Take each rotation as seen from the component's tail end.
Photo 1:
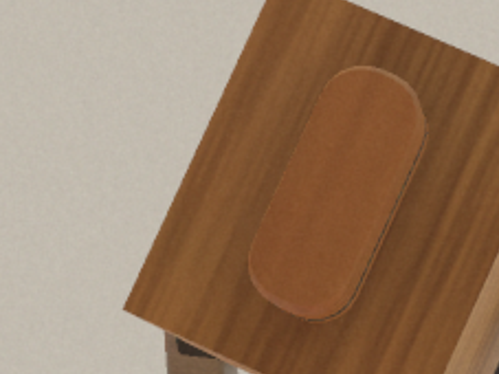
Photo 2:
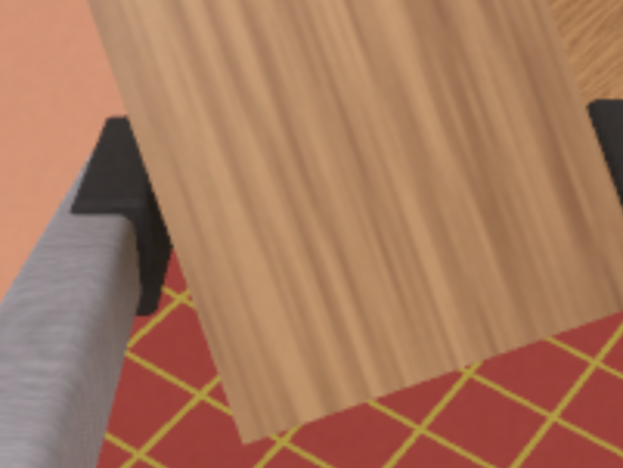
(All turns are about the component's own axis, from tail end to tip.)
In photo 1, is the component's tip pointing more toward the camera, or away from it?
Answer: Toward

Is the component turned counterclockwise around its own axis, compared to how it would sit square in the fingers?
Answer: Yes
